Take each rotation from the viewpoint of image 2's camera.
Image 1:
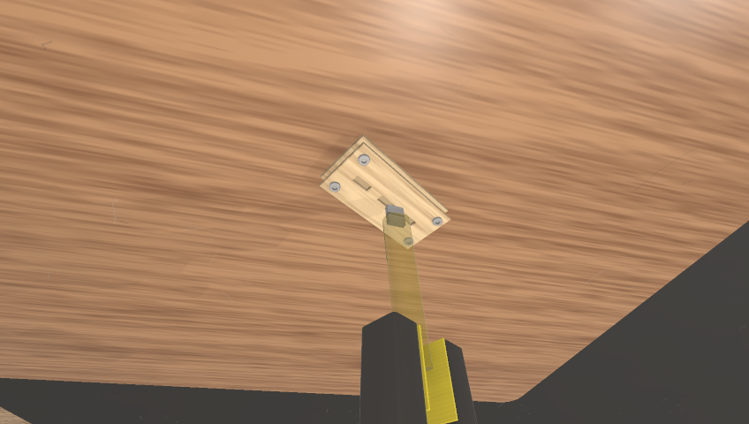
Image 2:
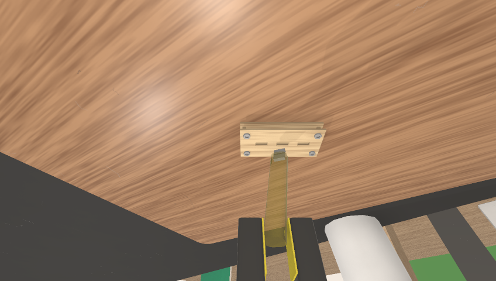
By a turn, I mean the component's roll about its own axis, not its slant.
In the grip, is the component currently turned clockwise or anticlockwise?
anticlockwise
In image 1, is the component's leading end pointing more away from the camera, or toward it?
away
